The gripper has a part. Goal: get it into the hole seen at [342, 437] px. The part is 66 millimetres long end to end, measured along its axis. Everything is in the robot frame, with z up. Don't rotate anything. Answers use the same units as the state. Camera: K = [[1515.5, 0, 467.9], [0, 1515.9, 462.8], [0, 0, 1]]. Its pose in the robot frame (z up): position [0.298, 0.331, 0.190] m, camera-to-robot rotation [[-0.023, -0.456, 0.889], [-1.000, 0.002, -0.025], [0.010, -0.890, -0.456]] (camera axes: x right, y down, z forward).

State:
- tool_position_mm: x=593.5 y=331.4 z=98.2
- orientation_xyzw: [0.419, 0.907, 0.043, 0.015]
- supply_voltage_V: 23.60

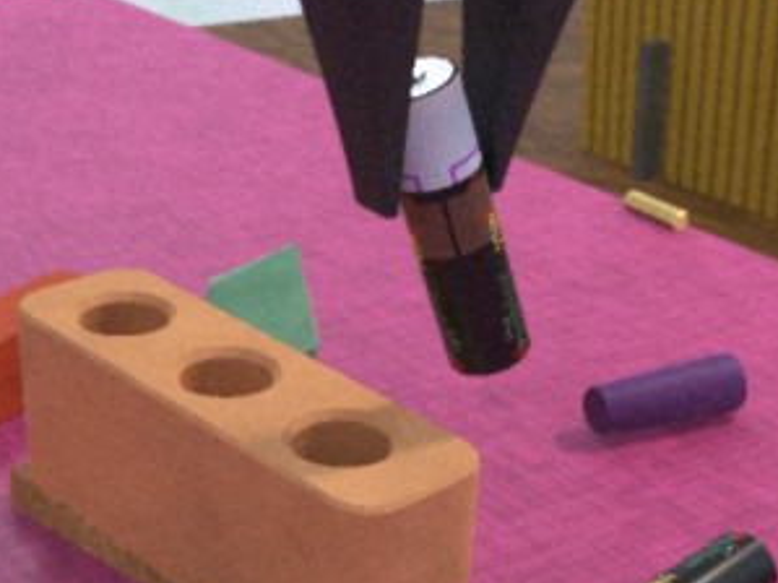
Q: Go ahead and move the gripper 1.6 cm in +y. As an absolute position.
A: x=593.5 y=347.4 z=98.2

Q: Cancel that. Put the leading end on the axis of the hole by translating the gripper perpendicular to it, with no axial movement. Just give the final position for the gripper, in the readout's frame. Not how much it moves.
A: x=574.3 y=362.1 z=99.0
